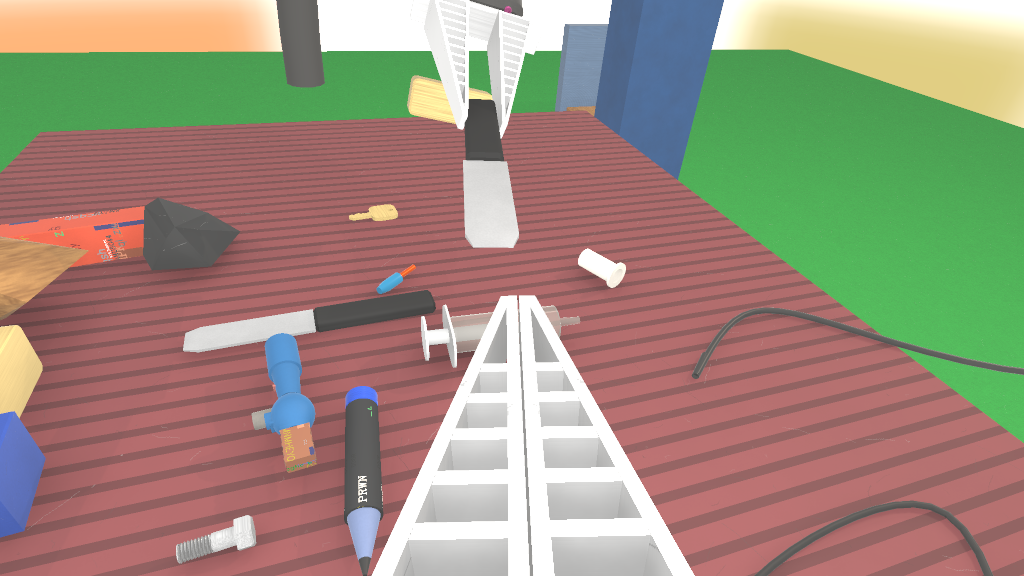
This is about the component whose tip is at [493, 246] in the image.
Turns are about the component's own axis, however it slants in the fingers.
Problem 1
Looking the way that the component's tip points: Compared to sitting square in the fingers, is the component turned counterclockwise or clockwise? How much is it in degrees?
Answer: Clockwise, 13°
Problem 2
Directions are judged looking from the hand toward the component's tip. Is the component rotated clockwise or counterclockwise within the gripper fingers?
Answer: Clockwise
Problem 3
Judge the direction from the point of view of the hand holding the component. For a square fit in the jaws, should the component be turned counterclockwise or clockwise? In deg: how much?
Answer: Counterclockwise, 13°
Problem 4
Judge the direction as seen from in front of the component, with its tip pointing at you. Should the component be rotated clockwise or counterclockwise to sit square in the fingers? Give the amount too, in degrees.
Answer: Clockwise, 13°
